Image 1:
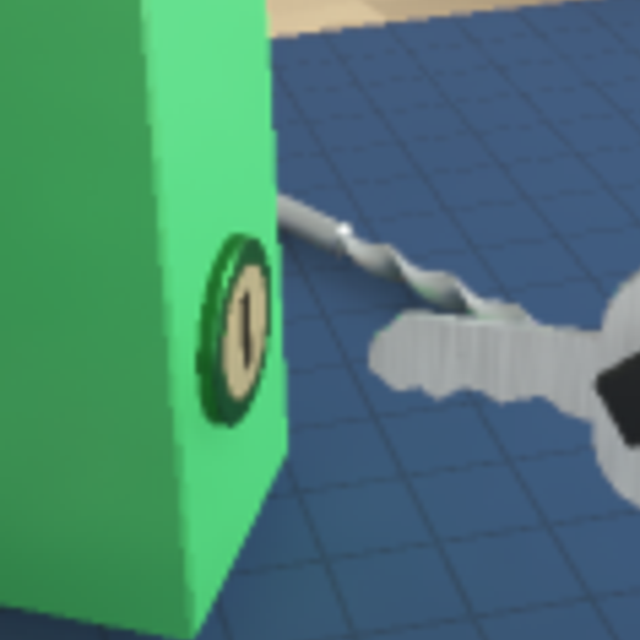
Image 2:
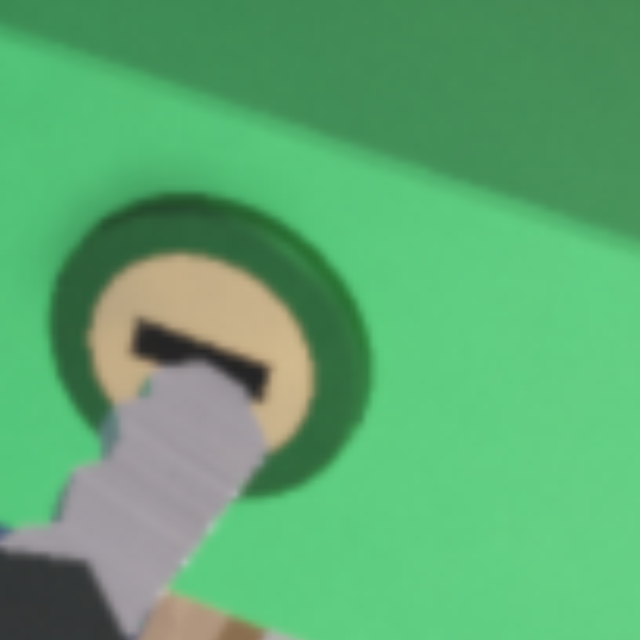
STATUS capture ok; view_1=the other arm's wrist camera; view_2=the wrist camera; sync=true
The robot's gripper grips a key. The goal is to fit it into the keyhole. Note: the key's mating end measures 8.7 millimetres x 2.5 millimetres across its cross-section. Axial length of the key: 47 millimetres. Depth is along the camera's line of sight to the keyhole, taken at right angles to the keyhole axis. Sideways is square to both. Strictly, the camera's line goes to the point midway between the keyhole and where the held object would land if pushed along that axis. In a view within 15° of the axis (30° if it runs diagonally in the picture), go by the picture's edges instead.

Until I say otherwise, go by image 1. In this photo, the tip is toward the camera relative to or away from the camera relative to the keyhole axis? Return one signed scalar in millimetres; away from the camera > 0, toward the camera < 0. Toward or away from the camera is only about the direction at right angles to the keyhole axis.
-12
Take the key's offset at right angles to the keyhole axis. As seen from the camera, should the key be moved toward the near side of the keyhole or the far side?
far
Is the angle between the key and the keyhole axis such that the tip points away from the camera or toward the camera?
toward
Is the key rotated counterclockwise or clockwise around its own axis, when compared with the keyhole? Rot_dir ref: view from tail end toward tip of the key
clockwise
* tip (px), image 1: (372, 352)
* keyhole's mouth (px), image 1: (245, 331)
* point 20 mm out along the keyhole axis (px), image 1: (424, 354)
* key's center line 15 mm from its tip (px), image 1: (522, 370)
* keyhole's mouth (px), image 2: (200, 359)
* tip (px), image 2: (214, 390)
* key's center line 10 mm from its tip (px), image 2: (140, 484)
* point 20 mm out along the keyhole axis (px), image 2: (68, 522)
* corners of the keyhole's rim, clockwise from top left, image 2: (136, 314), (273, 365), (264, 405), (128, 354)
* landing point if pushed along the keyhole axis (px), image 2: (318, 256)
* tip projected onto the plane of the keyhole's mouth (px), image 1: (214, 331)
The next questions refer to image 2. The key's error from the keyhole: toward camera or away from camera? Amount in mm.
Toward camera, 12 mm.
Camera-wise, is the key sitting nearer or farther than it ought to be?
nearer
